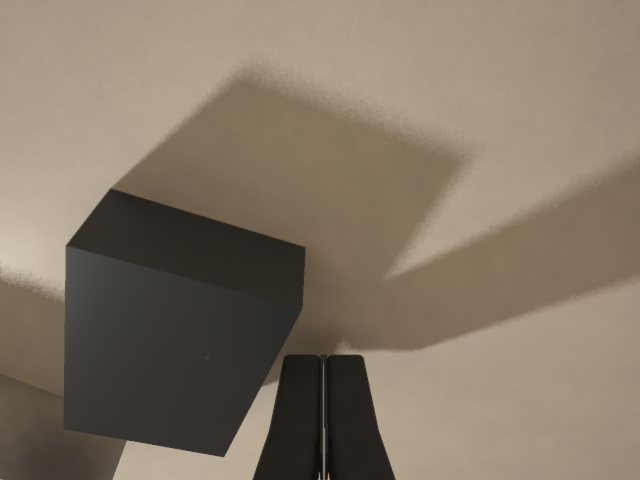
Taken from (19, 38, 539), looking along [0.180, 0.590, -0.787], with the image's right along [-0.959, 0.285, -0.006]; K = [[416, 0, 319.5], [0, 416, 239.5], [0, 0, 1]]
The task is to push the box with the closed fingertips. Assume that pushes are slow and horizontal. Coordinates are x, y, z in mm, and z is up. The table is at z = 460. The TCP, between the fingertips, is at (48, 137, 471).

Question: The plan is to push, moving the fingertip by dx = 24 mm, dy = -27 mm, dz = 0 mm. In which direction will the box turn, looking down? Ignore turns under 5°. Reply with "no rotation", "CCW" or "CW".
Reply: CCW

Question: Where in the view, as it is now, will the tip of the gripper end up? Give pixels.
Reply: (203, 336)

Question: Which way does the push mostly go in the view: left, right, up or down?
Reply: left

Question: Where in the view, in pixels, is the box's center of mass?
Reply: (176, 344)

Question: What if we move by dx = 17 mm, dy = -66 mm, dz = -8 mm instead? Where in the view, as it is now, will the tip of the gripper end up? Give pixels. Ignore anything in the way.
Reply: (159, 185)

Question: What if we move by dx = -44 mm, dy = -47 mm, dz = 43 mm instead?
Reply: (571, 416)
